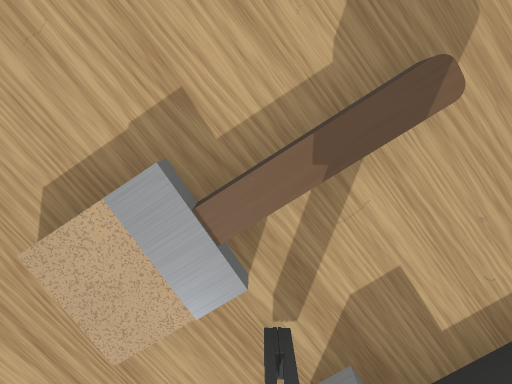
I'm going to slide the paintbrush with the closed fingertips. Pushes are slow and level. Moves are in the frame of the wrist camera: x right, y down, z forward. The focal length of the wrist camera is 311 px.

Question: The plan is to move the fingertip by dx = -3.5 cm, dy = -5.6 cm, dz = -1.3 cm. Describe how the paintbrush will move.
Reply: It slides along with almost no turn.
